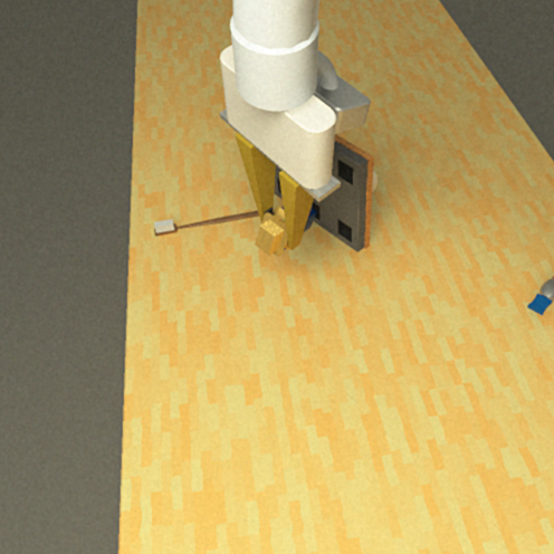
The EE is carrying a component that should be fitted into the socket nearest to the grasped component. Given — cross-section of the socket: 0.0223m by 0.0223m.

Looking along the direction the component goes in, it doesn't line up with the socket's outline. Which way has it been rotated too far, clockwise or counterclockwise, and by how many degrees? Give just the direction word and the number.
clockwise 12
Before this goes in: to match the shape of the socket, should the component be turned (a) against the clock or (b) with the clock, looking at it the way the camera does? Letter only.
a
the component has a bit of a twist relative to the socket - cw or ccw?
cw
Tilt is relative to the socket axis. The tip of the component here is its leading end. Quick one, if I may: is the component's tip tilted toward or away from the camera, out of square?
Away
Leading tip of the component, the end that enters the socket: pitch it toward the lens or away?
Toward the lens
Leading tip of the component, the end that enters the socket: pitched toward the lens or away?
Away
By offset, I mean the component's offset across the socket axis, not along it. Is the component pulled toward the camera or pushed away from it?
pushed
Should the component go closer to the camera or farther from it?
Closer
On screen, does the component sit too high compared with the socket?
No
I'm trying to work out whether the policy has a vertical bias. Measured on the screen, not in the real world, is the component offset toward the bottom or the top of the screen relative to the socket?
Bottom
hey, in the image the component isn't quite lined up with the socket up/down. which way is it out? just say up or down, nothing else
down
